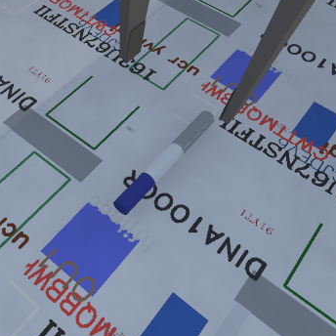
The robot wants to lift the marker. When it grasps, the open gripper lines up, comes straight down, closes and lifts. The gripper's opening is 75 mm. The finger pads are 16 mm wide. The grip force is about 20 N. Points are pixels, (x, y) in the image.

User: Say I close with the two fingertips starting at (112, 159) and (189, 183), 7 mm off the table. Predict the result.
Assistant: It's held firmly, and lifts cleanly.
